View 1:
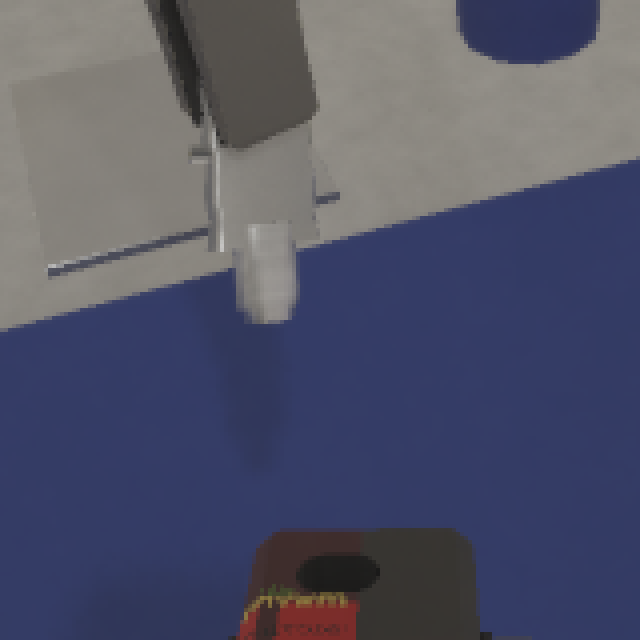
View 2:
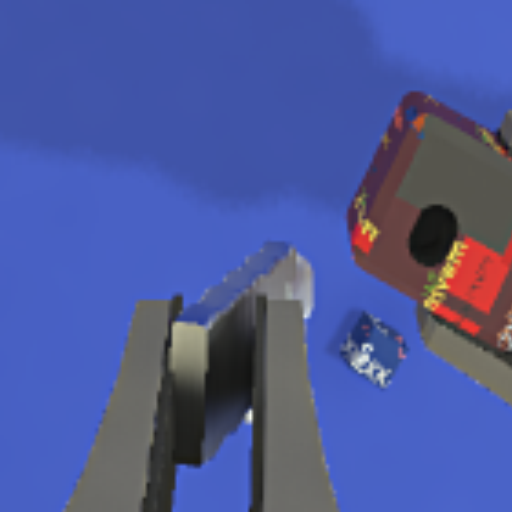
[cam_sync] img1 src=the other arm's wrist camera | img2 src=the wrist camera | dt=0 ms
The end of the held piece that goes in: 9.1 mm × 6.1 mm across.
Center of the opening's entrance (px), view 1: (338, 573)
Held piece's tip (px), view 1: (269, 321)
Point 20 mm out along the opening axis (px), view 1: (333, 418)
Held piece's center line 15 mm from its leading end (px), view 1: (262, 210)
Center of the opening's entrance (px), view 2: (433, 235)
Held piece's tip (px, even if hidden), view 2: (299, 281)
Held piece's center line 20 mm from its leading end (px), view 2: (256, 324)
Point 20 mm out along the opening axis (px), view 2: (450, 283)
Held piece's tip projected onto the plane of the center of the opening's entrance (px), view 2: (296, 228)
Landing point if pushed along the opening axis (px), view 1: (275, 475)
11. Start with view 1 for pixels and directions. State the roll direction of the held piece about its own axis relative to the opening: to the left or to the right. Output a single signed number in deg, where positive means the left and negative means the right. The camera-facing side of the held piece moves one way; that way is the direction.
-28
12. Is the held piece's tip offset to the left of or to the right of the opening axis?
Left
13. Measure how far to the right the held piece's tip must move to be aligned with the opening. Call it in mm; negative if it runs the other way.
7.8
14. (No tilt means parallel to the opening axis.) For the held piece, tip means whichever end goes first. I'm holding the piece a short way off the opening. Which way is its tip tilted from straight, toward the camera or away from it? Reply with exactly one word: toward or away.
toward
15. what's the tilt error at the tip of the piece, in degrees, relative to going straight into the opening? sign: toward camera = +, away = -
+19°
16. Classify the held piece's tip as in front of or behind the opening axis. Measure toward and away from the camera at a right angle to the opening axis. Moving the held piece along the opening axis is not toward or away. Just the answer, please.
Behind
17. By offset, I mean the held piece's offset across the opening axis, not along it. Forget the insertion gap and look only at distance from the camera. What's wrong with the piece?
Too far from the camera.
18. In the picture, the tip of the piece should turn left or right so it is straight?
left
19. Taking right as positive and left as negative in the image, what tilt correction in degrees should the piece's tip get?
-2°
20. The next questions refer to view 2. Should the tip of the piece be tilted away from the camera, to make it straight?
No
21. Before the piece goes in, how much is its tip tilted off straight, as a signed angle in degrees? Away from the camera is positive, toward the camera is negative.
+9°
